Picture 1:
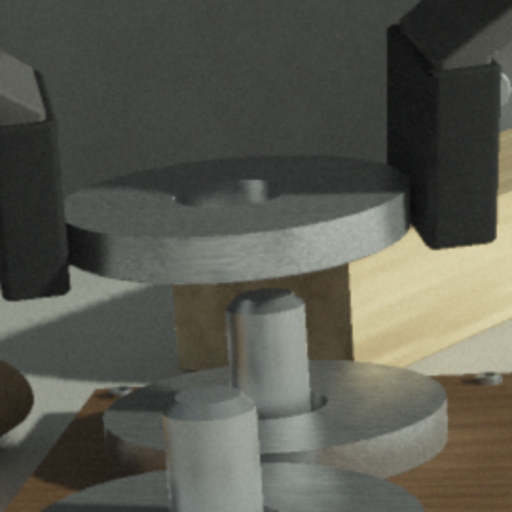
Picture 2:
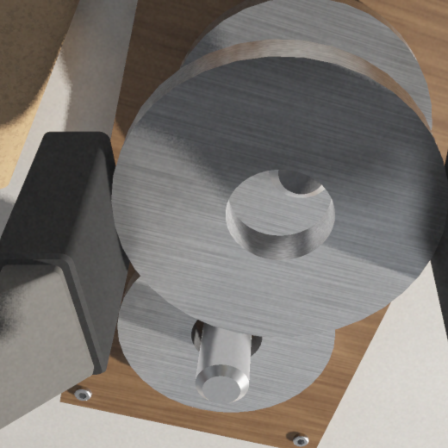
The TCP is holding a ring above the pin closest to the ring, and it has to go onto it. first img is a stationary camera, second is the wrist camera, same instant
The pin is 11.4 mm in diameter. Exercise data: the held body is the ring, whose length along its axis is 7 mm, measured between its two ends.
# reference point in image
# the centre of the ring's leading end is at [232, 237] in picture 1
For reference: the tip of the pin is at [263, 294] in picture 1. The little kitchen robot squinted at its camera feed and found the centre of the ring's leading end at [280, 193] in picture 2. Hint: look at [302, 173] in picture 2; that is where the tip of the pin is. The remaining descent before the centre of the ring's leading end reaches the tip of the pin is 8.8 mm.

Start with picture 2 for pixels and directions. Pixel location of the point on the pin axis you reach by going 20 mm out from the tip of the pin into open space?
[305, 238]
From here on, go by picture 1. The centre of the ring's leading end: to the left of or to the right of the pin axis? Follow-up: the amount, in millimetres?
left, 4 mm
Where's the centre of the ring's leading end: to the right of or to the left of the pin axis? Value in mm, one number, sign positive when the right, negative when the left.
-4
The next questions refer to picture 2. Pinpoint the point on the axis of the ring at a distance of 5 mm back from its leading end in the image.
[280, 211]
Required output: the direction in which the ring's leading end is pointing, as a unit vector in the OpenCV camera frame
[0.00, -0.58, 0.81]
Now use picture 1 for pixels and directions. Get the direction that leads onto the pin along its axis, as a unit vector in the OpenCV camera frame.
[0.13, 0.95, 0.29]
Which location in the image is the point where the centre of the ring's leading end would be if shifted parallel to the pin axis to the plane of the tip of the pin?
[237, 296]
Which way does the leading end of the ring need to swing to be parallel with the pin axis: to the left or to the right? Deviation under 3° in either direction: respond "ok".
ok
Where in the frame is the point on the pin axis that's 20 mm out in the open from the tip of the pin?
[254, 159]
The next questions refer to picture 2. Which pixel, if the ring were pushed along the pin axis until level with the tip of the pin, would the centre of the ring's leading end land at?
[280, 167]
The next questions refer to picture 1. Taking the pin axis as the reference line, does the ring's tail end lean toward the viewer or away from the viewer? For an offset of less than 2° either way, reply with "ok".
toward
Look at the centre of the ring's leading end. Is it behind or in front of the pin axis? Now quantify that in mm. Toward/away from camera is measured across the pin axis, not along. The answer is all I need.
behind, 1 mm
